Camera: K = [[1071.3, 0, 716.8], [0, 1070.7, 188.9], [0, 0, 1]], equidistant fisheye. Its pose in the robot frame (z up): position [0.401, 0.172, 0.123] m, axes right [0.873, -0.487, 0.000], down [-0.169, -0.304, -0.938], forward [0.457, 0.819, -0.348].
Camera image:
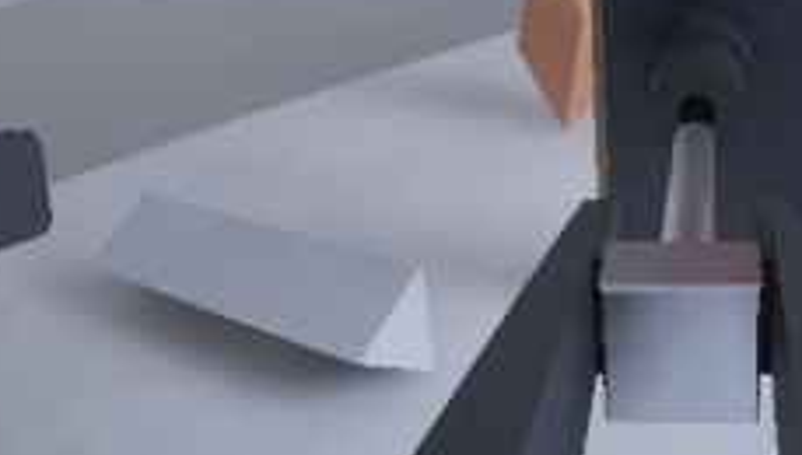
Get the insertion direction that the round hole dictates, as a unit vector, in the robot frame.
[0.49, 0.87, 0.00]
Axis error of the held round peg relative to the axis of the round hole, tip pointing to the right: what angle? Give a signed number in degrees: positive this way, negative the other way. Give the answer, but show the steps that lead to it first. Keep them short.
Tip at [694, 140]
50 mm back along its center line: [687, 254]
If it were straight, that would be at [687, 254]
The difference has a component of 0.0 px to the left
At about 7.5 px/mm, that's 0.0 / 7.5 = 0.0 mm
Its rear end leans asin(0.0 / 50) = 0° that way
Final answer: 0
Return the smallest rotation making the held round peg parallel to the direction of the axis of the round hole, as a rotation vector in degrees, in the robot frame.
[0, 0, 0]
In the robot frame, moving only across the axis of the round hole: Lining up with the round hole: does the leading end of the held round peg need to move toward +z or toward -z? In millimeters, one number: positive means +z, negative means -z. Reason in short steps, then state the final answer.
Move to the right ≈ 0.0 mm, along [0.87, -0.49, -0.07]
Move away from the viewer ≈ 0.7 mm, along [-0.06, 0.03, -1.00]
z: 0.0 × -0.07 + 0.7 × -1.0 = -0.7 mm
Final answer: -0.7
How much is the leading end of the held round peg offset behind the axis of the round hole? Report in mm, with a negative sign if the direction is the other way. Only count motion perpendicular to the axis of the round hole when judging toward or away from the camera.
-0.7
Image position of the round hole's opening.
[696, 112]
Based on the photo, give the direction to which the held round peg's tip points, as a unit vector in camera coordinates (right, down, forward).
[0.00, -0.35, 0.94]
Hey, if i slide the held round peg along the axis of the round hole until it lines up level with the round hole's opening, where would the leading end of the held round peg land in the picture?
[696, 108]
